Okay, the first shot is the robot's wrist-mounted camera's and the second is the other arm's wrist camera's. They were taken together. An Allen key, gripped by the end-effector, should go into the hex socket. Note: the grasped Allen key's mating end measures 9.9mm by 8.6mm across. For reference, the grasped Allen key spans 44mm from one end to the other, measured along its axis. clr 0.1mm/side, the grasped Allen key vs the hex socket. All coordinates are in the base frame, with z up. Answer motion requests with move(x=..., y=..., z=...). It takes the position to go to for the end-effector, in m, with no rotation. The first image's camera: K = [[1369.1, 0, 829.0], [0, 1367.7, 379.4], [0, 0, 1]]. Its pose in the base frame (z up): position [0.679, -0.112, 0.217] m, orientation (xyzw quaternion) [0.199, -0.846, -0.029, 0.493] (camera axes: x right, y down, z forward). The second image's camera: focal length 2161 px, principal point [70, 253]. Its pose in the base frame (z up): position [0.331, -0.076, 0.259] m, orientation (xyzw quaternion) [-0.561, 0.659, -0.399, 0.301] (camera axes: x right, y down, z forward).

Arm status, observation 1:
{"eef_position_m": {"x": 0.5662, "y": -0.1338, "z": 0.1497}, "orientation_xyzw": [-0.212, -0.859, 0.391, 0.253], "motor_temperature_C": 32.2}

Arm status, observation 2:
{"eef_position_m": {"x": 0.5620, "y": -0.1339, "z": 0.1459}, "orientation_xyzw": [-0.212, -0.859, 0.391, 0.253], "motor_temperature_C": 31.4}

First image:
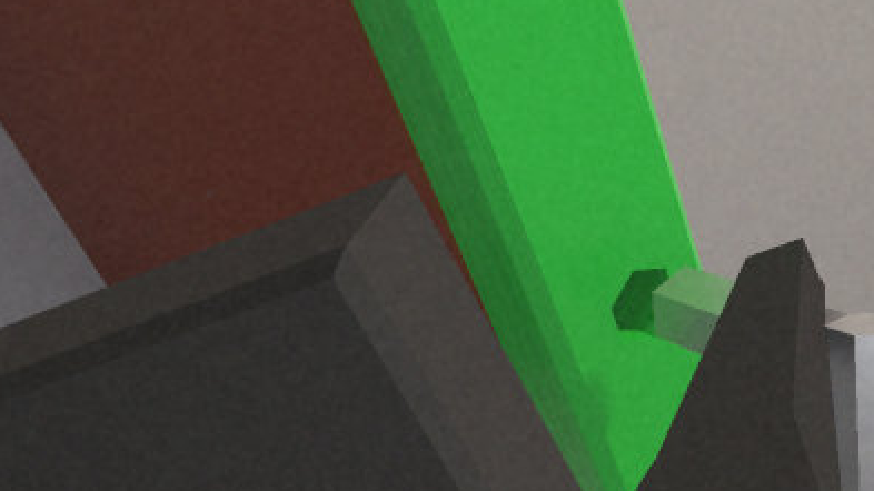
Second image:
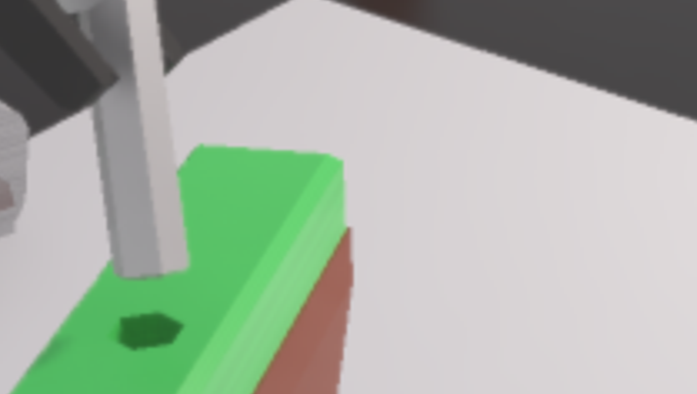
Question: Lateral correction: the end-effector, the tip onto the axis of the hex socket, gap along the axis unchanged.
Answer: move(x=0.5607, y=-0.1323, z=0.1458)

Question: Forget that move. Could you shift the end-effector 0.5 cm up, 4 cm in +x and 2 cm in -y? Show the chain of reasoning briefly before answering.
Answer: Now at {"x": 0.5620, "y": -0.1339, "z": 0.1459}
Move by {"x": 0.0400, "y": -0.0200, "z": 0.0050}
x: 0.5620 + 0.0400 = 0.6020
y: -0.1339 - 0.0200 = -0.1539
z: 0.1459 + 0.0050 = 0.1509
Final answer: move(x=0.6020, y=-0.1539, z=0.1509)

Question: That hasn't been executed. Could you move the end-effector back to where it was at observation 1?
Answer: move(x=0.5662, y=-0.1338, z=0.1497)
